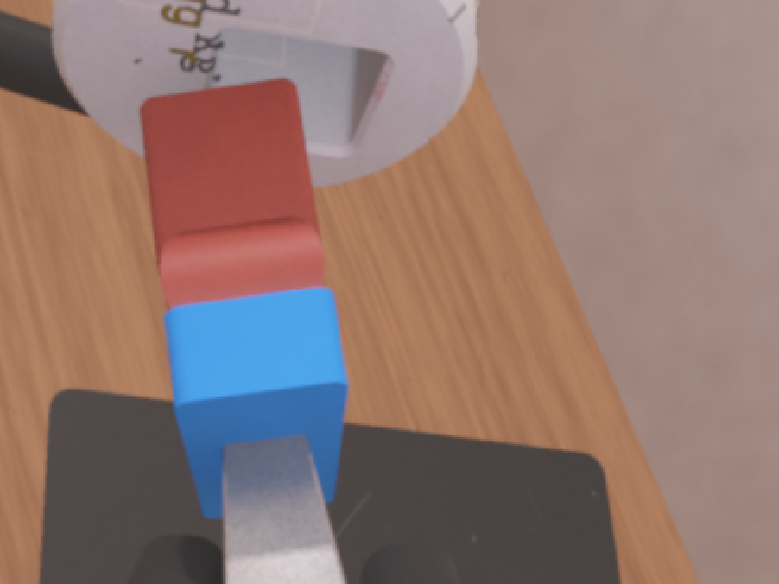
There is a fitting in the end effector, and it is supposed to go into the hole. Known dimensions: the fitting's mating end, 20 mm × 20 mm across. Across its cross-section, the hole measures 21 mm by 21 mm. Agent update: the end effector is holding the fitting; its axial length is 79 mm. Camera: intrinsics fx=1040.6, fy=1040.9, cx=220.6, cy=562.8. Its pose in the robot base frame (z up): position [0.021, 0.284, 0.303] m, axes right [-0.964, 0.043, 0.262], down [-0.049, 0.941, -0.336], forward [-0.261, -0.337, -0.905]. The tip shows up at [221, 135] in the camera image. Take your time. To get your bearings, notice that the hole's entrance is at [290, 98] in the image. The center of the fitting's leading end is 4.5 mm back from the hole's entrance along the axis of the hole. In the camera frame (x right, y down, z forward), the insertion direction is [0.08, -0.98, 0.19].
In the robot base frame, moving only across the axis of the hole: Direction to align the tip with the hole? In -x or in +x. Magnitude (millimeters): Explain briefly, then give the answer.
Move right ≈ 8.7 mm, along [-0.97, 0.12, 0.23]
Move away from the camera ≈ -3.0 mm, along [-0.25, -0.15, -0.96]
x: 8.7 × -0.97 + -3.0 × -0.25 = -7.7 mm
=> -x, 7.7 mm

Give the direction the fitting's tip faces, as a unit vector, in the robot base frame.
[0.10, -0.99, 0.07]

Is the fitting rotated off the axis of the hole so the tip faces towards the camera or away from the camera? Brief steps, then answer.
If it were straight, the fitting would be seen about 57° from end-on
It's seen about 54° from end-on
Its tail end leans 57 - 54 = 3° towards the camera, so its tip points away from the camera
=> away

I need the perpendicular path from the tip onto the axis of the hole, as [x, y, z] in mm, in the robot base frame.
[-7.7, 1.5, 4.9]

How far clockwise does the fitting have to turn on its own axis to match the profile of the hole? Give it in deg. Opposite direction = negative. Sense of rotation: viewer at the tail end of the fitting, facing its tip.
11

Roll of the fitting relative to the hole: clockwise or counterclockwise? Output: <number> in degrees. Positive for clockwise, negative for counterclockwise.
-11

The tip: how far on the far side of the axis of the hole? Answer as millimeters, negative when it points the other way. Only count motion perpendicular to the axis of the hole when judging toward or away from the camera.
3.0

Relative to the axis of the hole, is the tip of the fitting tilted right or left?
left

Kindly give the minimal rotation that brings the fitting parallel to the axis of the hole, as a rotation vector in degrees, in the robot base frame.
[-6, -1, -10]

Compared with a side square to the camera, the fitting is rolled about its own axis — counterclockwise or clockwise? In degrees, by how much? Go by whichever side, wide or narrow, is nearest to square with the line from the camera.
clockwise, 1°
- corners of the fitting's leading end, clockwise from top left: [141, 98], [292, 76], [291, 169], [159, 187]
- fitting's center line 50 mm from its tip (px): [269, 487]
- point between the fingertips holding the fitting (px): [294, 571]
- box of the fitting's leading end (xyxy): [141, 76, 292, 187]
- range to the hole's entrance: 15.1 cm
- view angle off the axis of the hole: 55°
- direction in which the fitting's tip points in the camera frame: [-0.12, -0.96, 0.25]
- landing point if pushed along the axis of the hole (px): [224, 106]
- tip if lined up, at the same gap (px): [288, 128]
